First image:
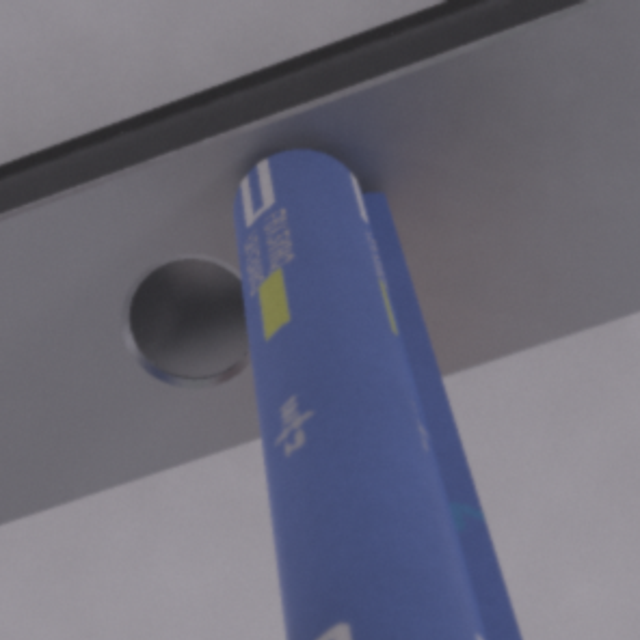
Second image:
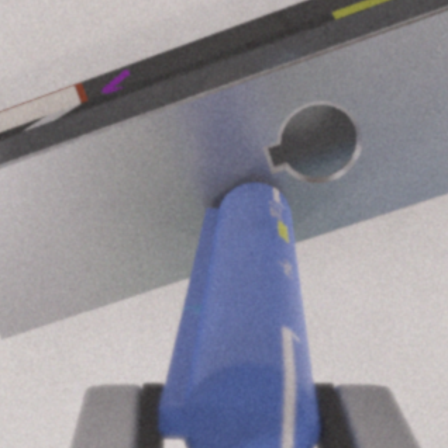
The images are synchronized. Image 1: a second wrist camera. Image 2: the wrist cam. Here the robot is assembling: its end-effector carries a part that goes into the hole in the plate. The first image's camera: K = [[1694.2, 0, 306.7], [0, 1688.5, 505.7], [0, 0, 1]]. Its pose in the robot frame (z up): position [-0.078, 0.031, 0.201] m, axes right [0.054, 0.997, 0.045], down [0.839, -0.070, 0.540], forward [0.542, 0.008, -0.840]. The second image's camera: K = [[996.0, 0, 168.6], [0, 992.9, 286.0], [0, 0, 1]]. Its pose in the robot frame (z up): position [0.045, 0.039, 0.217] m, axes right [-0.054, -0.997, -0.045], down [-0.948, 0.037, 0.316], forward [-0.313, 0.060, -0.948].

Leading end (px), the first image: (297, 207)
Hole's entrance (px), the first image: (192, 322)
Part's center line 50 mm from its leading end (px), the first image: (345, 446)
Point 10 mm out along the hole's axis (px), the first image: (187, 353)
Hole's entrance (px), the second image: (319, 143)
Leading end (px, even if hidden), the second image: (254, 217)
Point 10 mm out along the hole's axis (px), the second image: (326, 159)
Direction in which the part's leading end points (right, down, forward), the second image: [0.09, -0.29, 0.95]
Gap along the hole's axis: 3 mm
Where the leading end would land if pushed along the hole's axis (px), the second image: (253, 212)
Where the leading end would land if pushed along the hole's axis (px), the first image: (297, 200)
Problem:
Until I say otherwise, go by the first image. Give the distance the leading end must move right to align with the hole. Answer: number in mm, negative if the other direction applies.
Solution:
-10
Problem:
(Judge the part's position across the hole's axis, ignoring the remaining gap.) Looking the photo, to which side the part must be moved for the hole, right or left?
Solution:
Left
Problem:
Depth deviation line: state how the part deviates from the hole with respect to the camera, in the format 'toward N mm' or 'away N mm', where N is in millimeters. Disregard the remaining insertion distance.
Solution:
toward 16 mm
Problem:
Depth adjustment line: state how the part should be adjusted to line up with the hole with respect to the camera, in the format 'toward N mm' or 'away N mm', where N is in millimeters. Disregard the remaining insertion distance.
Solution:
away 16 mm
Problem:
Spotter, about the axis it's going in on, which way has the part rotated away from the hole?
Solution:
Clockwise
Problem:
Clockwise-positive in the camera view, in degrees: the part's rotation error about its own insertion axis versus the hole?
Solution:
20°
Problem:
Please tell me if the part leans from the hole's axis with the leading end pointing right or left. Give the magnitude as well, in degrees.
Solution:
Left, 6°
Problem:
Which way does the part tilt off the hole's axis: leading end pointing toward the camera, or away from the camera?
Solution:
Toward
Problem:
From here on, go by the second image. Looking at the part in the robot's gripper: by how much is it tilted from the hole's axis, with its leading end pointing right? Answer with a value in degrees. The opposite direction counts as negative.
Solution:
2
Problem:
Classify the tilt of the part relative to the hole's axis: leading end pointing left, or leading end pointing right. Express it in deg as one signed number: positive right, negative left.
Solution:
2
